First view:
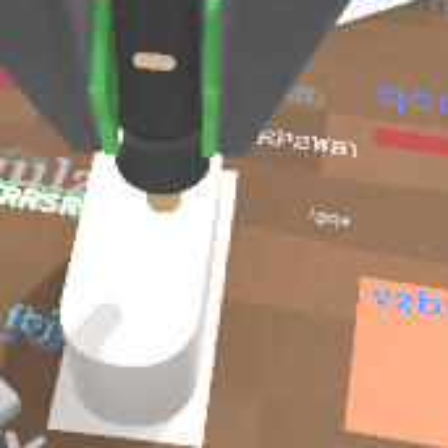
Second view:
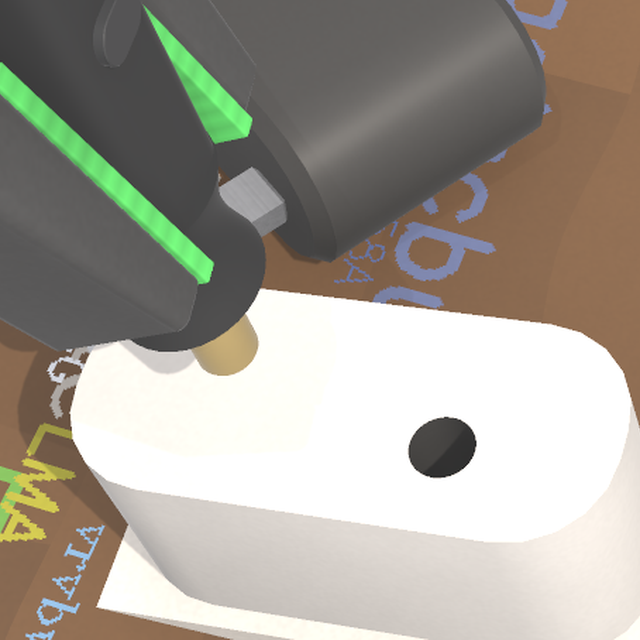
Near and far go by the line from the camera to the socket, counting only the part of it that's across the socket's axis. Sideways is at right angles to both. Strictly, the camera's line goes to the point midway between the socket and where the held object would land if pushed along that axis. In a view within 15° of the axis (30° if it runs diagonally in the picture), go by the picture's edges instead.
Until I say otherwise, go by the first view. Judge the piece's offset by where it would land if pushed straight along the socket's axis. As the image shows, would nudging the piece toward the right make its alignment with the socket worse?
No
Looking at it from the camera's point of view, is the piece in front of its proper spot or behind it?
front
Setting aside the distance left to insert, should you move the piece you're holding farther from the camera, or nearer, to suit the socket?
Farther
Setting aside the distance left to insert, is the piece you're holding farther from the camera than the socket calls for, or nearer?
Nearer
